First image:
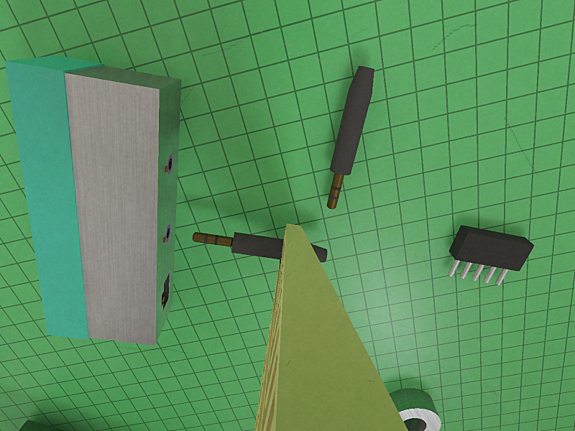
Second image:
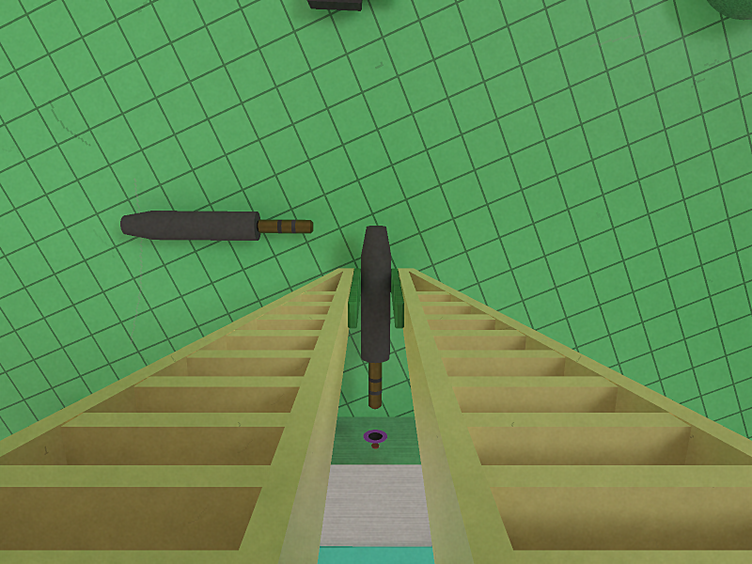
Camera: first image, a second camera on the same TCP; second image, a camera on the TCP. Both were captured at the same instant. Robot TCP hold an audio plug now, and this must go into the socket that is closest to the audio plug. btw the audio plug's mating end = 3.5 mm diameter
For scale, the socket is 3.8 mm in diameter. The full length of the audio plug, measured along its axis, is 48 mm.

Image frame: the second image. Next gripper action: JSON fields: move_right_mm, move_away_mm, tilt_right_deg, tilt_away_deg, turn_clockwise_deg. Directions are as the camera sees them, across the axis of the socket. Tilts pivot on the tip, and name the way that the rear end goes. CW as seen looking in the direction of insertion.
{"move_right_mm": 0.1, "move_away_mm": 0.0, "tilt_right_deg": 0, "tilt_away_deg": 0, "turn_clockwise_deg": 0}
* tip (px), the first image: (193, 236)
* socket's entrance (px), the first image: (168, 233)
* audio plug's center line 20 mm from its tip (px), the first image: (249, 244)
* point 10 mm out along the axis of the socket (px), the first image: (196, 237)
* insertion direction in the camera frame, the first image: [-0.99, -0.15, -0.08]
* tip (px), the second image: (375, 406)
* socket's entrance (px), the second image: (375, 436)
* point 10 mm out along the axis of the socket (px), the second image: (375, 402)
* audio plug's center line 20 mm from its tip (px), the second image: (375, 335)
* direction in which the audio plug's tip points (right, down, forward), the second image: [-0.01, 0.97, 0.24]
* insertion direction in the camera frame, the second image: [0.00, 0.97, 0.25]
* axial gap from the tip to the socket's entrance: 0.87 cm
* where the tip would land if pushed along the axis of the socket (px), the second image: (375, 436)
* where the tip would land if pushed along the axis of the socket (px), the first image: (168, 232)
